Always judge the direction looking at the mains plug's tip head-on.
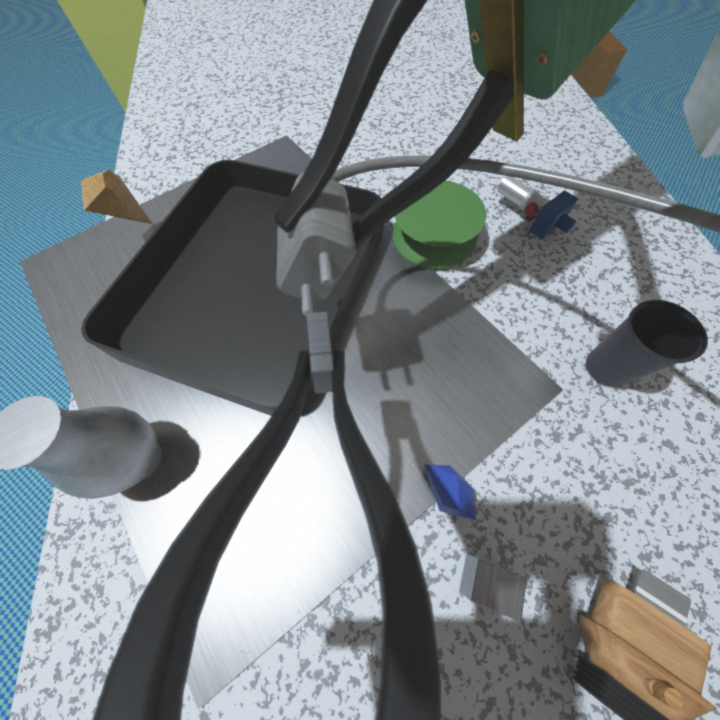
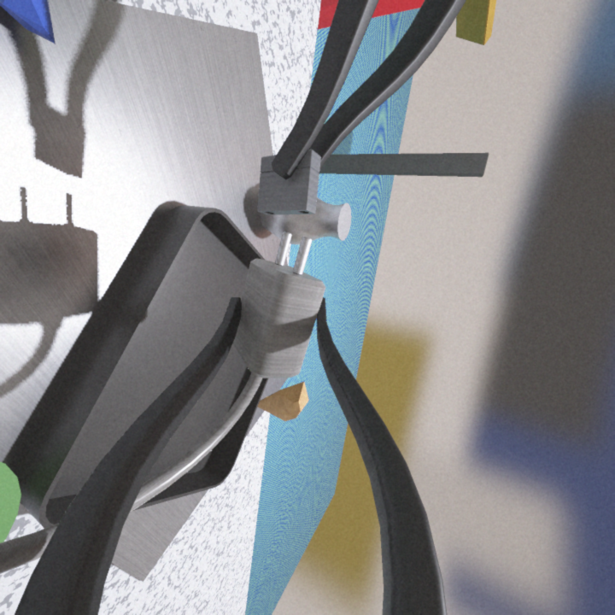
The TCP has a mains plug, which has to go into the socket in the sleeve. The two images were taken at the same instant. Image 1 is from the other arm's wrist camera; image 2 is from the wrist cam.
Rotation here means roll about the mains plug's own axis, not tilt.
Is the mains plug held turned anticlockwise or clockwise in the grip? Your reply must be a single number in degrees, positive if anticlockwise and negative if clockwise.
31

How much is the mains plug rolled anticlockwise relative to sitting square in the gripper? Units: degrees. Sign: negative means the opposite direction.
31

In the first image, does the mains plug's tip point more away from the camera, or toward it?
Toward
